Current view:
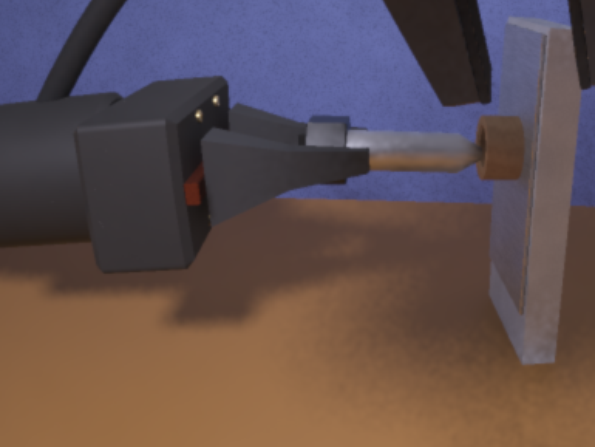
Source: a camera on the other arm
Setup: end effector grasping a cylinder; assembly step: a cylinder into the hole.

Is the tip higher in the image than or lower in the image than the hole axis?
lower
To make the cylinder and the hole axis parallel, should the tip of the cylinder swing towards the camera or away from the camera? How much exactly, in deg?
5.3 degrees away
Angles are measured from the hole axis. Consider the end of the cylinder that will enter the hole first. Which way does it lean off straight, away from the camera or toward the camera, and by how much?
Toward the camera, 5.3°
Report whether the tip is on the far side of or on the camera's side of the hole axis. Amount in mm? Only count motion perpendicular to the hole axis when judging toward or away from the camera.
Unclear from this view: probably between 15.0 mm to the camera's side and 0.0 mm. I'd look again from closer, or from another side.
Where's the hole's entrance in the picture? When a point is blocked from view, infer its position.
[481, 147]
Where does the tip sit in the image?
[481, 153]
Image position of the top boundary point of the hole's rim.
[481, 127]
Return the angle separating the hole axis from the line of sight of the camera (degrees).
78.8
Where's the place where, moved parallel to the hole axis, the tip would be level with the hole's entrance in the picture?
[482, 153]
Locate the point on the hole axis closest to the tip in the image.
[480, 147]
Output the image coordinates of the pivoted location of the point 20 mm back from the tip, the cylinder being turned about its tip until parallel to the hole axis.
[436, 153]
